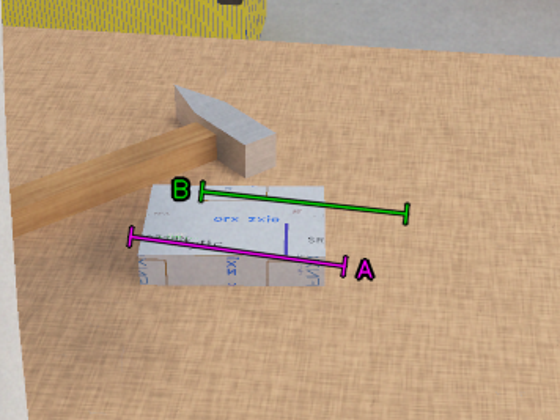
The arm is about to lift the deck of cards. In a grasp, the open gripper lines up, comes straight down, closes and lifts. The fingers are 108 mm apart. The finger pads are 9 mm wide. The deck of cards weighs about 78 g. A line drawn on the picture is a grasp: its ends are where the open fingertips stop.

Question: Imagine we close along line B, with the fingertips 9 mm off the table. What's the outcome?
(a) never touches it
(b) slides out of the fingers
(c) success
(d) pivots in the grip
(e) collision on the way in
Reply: b
